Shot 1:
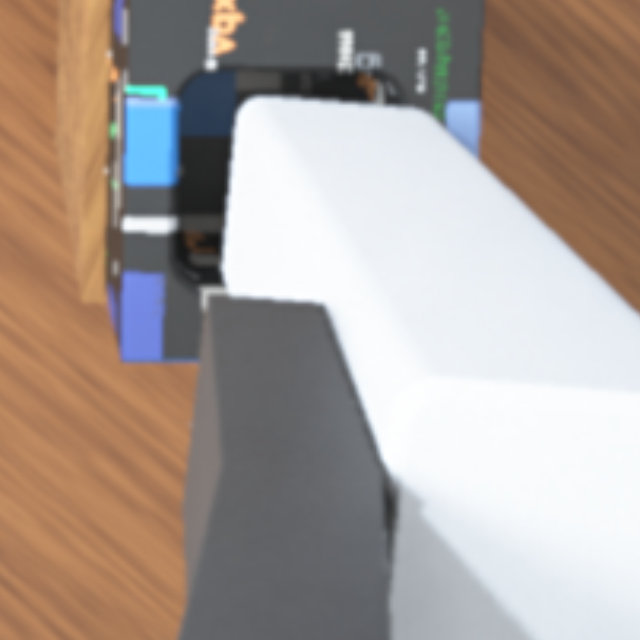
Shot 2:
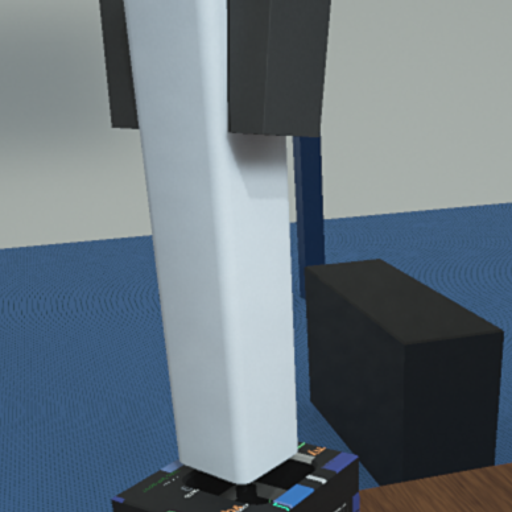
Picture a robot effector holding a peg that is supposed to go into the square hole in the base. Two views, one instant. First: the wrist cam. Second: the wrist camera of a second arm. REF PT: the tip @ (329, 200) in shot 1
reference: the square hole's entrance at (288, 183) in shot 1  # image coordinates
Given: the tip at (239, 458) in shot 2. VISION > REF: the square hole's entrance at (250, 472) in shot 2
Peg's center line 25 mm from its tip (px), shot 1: (359, 248)

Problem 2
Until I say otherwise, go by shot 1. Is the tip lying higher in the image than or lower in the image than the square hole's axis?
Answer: Lower

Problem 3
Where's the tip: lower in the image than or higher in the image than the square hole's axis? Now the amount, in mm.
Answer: 1.6 mm lower
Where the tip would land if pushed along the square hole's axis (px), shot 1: (326, 195)
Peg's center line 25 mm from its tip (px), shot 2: (233, 377)
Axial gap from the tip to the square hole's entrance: 2.6 mm
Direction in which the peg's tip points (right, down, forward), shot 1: [0.00, -0.09, 1.00]
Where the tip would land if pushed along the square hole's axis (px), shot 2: (240, 466)

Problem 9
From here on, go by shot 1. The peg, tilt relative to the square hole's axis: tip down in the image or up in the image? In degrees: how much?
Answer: 1° down
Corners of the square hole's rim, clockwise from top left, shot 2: (177, 482), (240, 443), (321, 463), (262, 506)
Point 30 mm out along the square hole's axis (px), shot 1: (329, 245)

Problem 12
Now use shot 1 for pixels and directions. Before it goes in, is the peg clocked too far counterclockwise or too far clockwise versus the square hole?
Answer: clockwise

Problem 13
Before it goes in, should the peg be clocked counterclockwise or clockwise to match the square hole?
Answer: counterclockwise
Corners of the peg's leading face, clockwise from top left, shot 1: (247, 103), (429, 118), (411, 296), (230, 281)
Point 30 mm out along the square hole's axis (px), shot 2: (242, 372)

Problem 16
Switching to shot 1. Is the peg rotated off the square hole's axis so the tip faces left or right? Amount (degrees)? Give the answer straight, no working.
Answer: 2° right

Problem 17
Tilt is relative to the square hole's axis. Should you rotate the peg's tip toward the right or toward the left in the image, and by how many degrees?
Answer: Toward the left, 2°

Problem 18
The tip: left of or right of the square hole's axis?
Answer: Right

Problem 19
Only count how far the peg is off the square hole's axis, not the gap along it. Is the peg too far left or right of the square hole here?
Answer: right

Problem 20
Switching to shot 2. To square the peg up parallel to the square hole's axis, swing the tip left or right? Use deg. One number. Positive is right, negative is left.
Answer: 1
